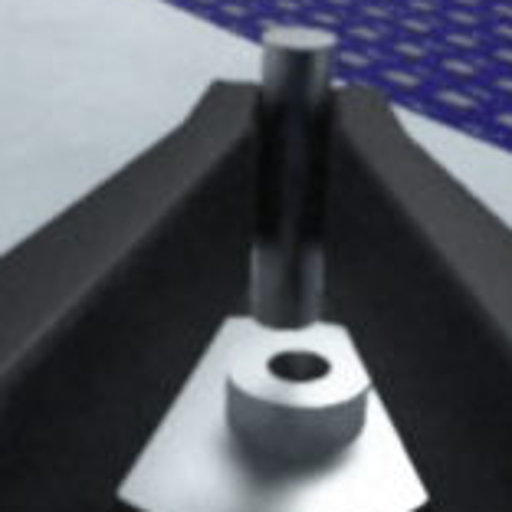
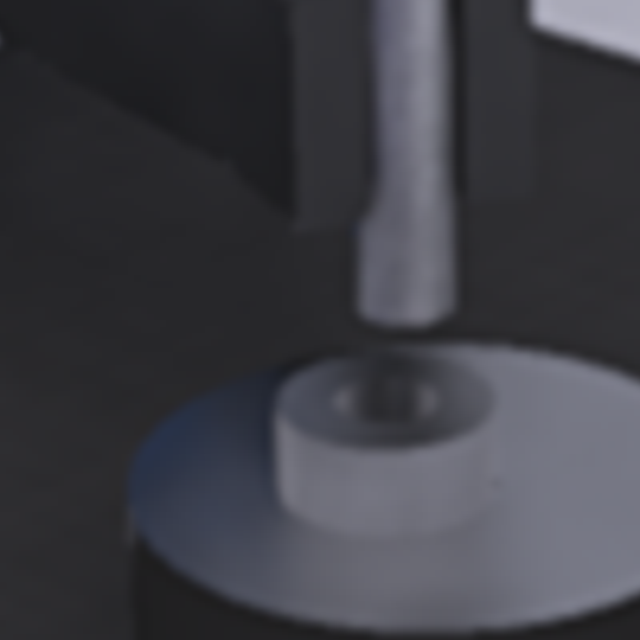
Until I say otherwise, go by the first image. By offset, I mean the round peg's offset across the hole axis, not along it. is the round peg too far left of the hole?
yes

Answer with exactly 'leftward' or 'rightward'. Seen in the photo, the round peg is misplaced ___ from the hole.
leftward

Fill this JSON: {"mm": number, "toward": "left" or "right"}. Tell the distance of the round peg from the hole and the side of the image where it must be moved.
{"mm": 2.5, "toward": "right"}
